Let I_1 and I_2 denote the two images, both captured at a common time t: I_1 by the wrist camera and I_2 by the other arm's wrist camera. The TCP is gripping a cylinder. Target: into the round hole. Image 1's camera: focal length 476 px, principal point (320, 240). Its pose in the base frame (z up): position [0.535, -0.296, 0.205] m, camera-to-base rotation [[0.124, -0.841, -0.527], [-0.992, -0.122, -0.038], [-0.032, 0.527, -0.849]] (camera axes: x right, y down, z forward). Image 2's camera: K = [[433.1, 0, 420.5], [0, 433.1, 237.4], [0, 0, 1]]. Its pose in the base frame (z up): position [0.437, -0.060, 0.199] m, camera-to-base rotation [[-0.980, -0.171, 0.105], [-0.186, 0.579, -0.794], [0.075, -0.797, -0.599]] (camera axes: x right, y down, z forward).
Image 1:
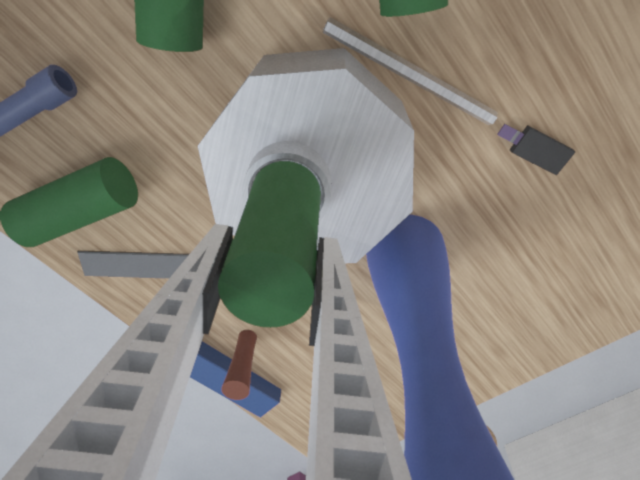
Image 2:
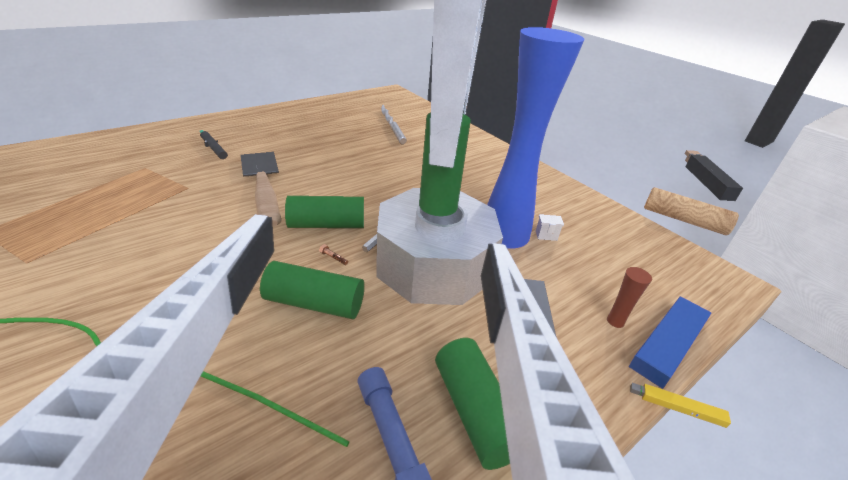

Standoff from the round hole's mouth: 0.0042 m
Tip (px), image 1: (286, 193)
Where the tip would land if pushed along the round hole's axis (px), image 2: (437, 210)
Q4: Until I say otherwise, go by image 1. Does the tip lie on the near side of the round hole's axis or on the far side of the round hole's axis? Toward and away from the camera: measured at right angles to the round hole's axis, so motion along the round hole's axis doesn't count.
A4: Near side
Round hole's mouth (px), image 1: (286, 194)
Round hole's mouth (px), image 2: (442, 211)
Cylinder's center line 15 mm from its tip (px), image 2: (440, 184)
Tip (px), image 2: (438, 205)
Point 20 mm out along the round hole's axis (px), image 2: (445, 184)
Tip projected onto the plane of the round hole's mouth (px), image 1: (287, 187)
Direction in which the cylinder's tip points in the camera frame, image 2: [-0.07, 0.80, 0.60]
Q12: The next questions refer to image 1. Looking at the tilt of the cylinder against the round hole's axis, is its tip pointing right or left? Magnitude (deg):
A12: 0°
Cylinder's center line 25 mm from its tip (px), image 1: (279, 228)
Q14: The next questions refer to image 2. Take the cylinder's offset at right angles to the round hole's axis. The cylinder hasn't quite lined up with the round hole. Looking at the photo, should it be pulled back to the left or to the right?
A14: It should be pulled back to the right.
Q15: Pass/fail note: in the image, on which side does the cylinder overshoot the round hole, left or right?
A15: Left
